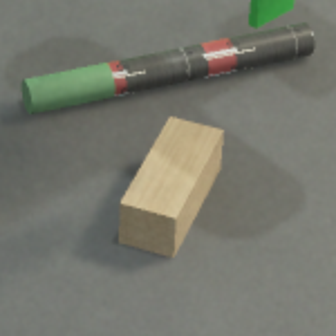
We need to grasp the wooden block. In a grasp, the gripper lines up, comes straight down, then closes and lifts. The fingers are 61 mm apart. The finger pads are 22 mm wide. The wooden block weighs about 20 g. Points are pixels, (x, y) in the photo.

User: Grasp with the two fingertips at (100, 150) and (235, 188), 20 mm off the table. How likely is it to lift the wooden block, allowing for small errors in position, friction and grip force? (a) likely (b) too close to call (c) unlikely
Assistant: b
